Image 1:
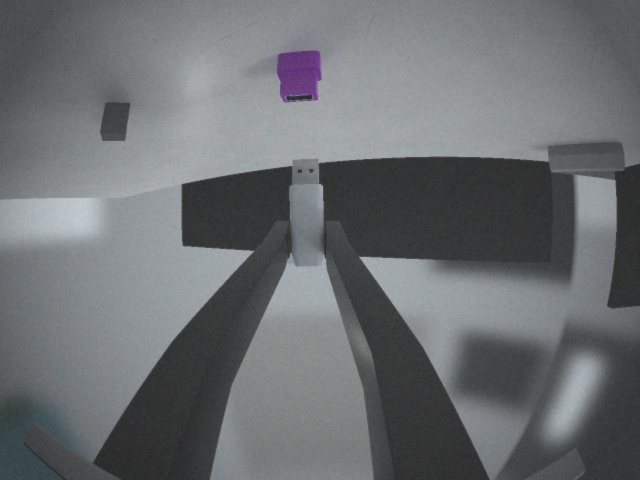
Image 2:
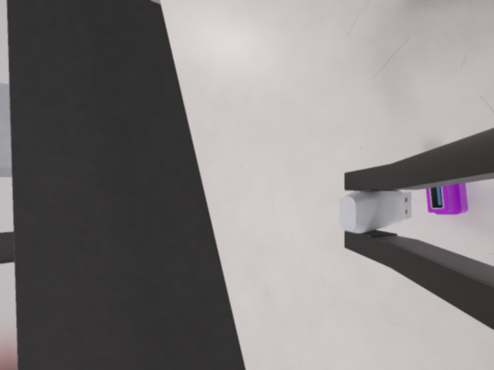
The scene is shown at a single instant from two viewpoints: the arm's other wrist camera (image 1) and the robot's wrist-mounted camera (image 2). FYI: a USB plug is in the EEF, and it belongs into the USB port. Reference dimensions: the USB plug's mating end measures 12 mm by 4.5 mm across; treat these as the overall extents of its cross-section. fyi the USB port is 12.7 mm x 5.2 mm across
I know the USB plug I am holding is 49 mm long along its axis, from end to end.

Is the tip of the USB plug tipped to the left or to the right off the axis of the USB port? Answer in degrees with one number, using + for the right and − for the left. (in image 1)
-1

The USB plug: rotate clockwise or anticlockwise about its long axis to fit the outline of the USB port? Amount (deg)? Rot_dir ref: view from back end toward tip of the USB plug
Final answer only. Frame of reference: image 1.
5 deg anticlockwise

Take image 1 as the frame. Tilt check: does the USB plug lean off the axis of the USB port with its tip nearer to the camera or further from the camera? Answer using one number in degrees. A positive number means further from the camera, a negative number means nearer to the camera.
0

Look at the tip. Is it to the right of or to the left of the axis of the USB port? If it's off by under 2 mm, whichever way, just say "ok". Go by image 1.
Right

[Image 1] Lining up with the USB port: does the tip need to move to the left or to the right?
Left
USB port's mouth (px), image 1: (299, 97)
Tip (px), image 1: (305, 160)
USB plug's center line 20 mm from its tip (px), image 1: (306, 202)
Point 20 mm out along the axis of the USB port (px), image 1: (298, 134)
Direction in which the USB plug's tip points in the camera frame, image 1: [-0.03, -1.00, -0.08]
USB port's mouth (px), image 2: (436, 195)
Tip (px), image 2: (406, 204)
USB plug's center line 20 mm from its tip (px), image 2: (385, 207)
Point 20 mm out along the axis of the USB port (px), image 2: (420, 197)
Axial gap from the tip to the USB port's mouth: 32.1 mm
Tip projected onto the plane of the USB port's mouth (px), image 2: (433, 201)
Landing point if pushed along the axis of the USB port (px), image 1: (305, 98)

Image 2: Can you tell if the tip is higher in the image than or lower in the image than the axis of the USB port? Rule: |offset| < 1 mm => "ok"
Lower
